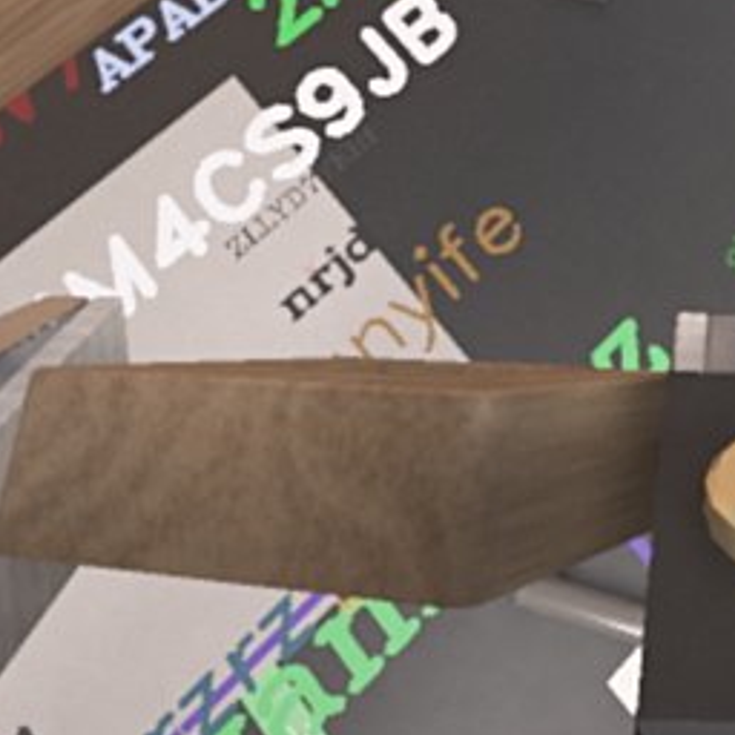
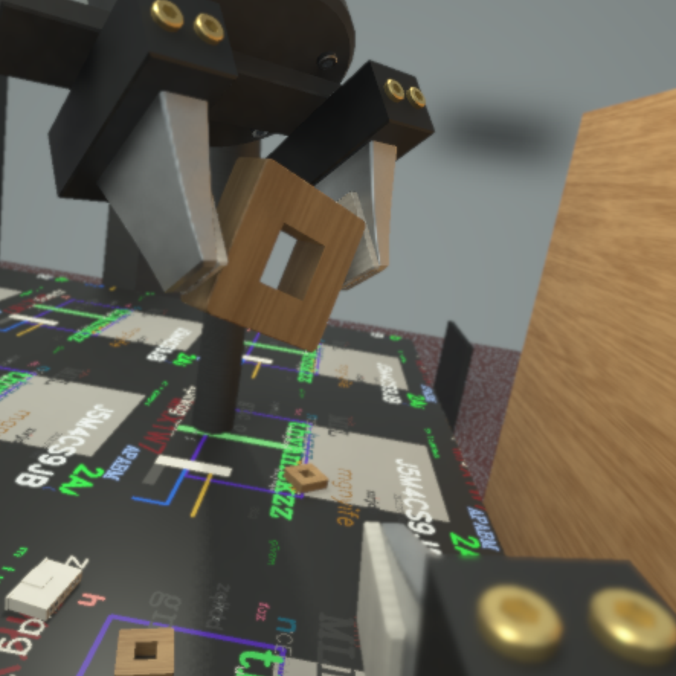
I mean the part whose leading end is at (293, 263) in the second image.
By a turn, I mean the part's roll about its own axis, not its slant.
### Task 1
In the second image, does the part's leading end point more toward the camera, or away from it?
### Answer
toward
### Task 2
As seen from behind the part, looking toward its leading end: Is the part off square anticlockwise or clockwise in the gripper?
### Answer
anticlockwise
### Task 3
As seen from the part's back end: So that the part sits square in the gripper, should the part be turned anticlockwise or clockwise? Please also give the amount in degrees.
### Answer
clockwise, 20°
